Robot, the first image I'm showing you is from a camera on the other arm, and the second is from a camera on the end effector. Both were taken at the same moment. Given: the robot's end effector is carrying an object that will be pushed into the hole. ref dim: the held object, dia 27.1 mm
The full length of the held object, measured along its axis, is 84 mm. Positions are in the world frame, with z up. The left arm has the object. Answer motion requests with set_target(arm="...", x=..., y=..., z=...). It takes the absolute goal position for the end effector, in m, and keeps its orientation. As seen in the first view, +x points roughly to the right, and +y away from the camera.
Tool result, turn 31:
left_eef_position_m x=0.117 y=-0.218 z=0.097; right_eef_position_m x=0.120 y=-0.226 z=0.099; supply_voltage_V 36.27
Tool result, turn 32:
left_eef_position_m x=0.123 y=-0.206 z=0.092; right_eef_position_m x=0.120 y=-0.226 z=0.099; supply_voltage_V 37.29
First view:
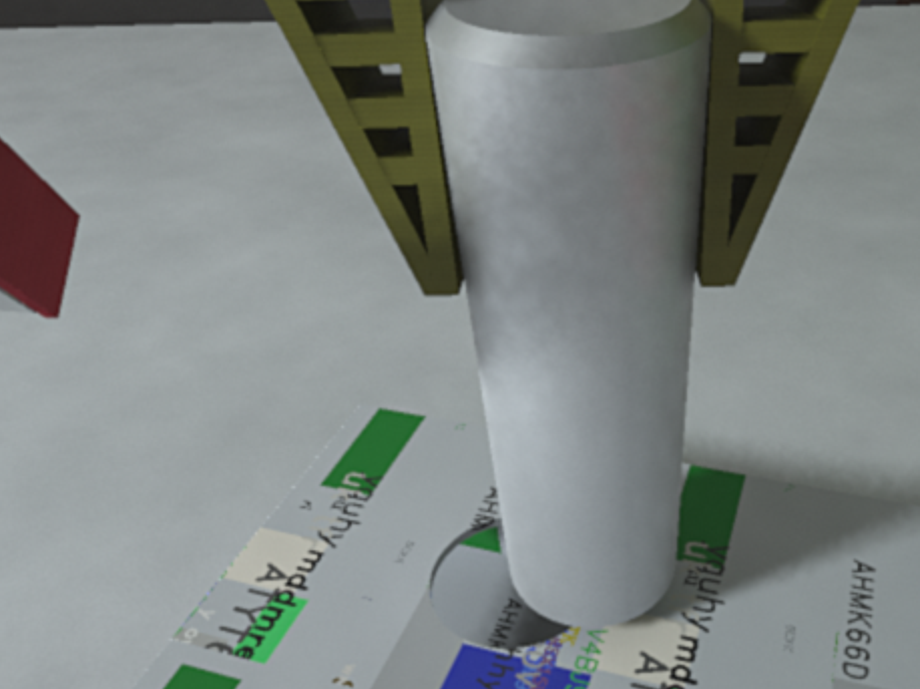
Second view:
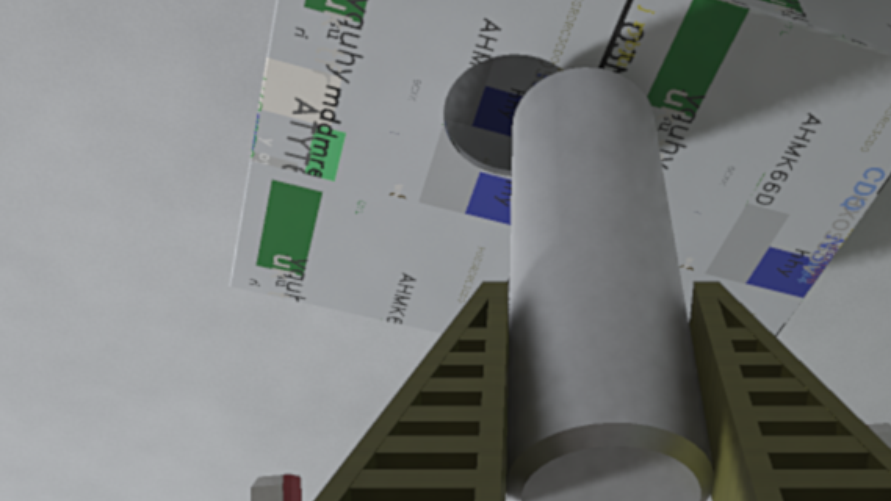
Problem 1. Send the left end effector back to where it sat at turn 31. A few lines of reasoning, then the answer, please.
Now at x=0.123 y=-0.206 z=0.092
Move by x=-0.006 y=-0.012 z=0.005
x: 0.123 - 0.006 = 0.117
y: -0.206 - 0.012 = -0.218
z: 0.092 + 0.005 = 0.097
Final answer: set_target(arm="left", x=0.117, y=-0.218, z=0.097)
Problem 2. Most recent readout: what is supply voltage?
37.29 V
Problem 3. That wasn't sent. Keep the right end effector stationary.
set_target(arm="right", x=0.120, y=-0.226, z=0.099)
